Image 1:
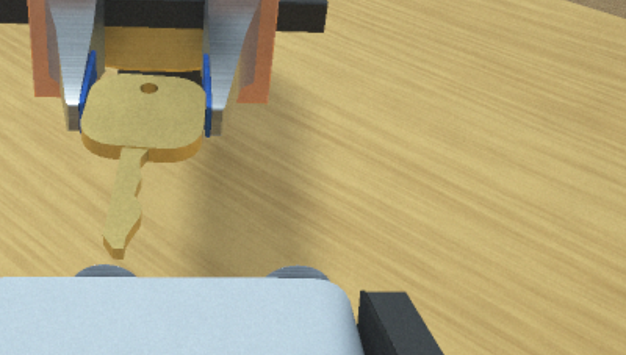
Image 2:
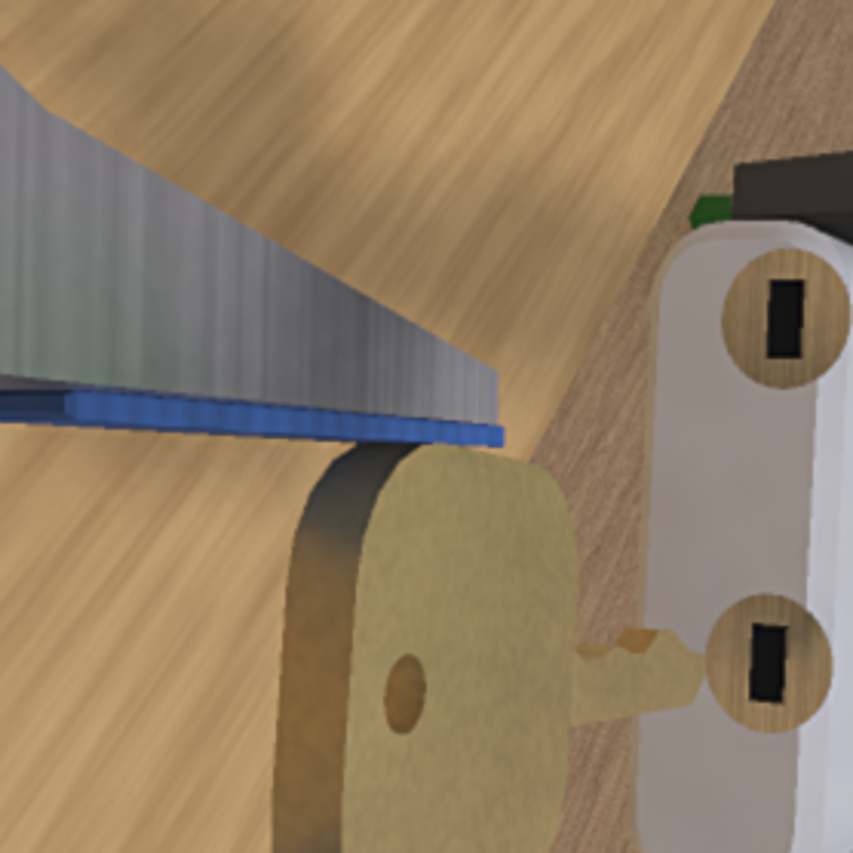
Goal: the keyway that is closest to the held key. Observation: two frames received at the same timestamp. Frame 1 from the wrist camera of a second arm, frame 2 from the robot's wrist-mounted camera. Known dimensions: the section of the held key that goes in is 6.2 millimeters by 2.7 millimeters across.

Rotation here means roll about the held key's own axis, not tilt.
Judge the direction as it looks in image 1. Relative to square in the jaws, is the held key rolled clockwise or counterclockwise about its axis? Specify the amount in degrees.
Counterclockwise, 0.2°
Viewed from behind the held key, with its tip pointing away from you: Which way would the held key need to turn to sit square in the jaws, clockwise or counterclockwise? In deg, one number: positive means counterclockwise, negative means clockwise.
0.2
